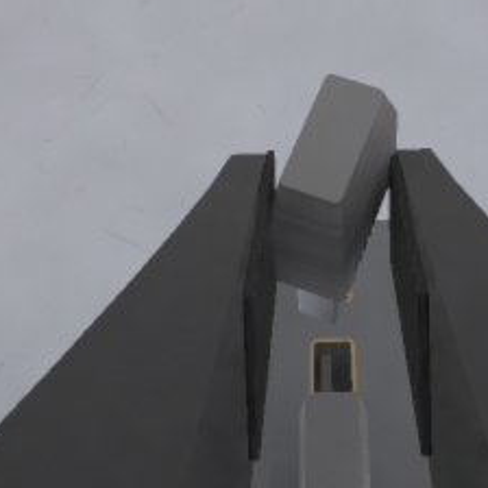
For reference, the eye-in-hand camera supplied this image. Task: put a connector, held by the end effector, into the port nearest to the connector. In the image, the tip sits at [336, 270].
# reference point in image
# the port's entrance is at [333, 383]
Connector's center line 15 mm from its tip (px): [335, 208]
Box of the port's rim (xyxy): [313, 341, 354, 427]
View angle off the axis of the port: 34 degrees
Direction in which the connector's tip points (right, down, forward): [0.02, 0.62, 0.79]
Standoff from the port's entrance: 29 mm
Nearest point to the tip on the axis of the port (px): [326, 235]
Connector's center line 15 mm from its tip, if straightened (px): [333, 176]
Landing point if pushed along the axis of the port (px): [342, 417]

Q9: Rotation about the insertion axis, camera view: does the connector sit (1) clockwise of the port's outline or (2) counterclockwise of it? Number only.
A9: 1

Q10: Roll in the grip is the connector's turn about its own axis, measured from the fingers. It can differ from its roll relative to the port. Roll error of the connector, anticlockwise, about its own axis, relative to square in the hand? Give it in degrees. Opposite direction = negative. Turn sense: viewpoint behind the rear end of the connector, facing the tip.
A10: -22

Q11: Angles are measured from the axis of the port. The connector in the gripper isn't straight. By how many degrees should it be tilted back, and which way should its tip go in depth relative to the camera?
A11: 15°, tip toward the camera

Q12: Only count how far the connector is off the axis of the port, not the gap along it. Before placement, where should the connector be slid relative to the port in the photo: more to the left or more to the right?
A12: It should be slid more to the left.

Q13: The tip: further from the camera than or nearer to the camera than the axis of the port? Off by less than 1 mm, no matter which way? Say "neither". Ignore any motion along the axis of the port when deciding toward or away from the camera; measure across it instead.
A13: Nearer
